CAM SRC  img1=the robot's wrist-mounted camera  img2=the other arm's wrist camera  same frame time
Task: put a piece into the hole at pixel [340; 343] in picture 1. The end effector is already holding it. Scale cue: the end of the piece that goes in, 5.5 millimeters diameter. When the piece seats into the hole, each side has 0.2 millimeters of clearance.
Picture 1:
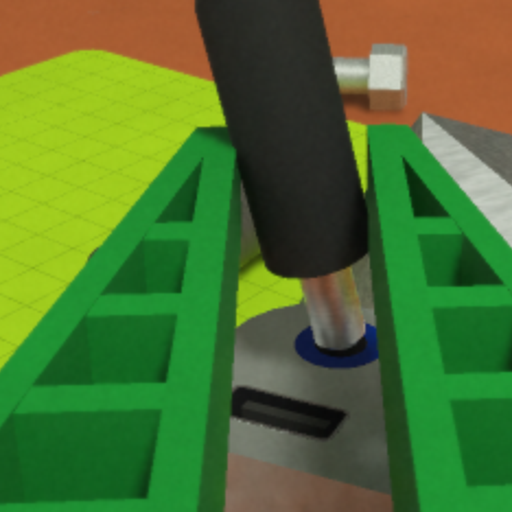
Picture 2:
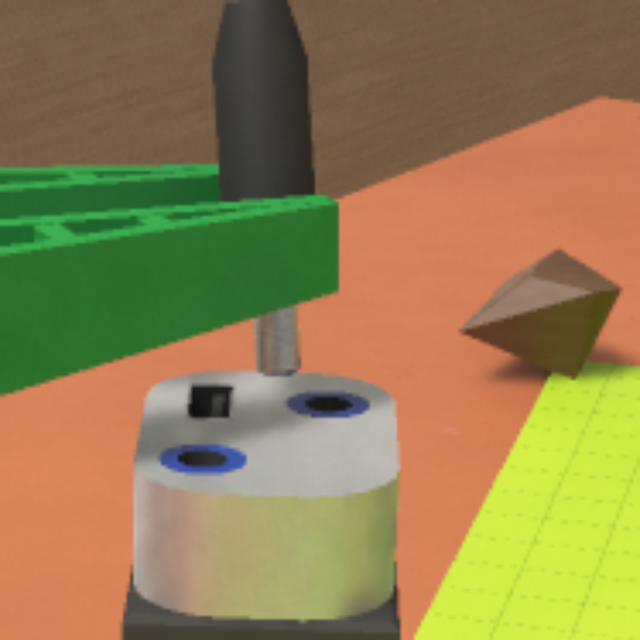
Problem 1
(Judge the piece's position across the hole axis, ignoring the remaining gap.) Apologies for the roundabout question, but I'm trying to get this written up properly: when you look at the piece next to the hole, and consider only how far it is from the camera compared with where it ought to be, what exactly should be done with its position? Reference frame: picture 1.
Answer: Move it farther from the camera

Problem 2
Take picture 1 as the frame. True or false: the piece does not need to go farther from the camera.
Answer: False

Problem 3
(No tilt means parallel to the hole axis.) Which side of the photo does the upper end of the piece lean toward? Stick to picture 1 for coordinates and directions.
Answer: The left.

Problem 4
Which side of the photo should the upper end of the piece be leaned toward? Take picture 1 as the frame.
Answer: The right.

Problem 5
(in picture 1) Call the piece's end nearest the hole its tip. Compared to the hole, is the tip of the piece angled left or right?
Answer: Right.
